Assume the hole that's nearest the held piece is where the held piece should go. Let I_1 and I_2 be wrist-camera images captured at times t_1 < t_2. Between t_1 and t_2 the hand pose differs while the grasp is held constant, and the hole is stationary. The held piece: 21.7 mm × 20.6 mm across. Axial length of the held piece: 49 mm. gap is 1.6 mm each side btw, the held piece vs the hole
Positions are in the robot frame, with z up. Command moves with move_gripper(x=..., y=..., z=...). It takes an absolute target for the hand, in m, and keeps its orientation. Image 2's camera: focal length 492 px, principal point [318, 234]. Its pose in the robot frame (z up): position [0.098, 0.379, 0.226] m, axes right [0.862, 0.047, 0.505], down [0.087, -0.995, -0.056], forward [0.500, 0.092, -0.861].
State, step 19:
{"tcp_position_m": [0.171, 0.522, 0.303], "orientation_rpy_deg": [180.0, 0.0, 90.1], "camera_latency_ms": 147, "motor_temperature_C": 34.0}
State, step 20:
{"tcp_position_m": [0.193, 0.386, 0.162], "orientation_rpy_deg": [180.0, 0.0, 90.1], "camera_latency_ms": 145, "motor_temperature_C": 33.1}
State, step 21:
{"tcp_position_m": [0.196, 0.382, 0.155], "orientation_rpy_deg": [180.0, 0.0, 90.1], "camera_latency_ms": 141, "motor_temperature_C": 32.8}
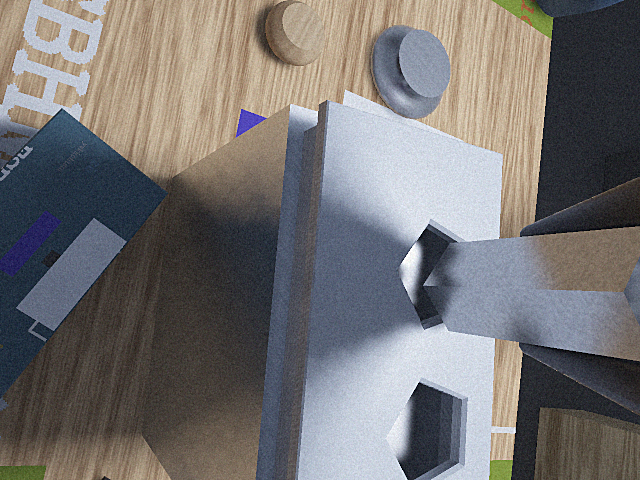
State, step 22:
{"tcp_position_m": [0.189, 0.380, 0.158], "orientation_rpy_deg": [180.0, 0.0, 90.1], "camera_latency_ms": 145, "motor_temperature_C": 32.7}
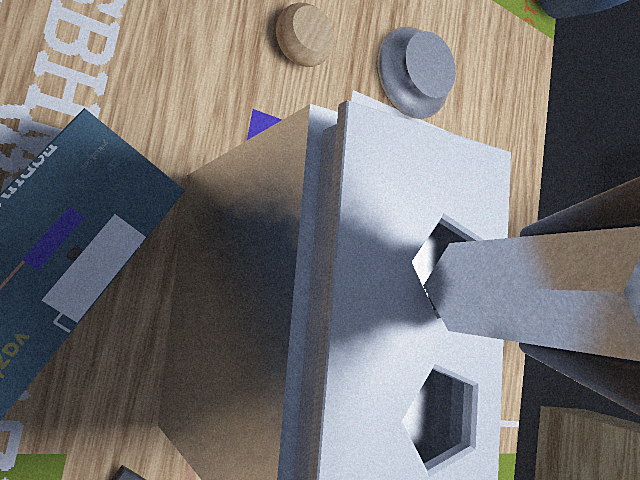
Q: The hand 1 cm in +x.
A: move_gripper(x=0.199, y=0.380, z=0.158)
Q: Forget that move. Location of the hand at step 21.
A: [0.196, 0.382, 0.155]
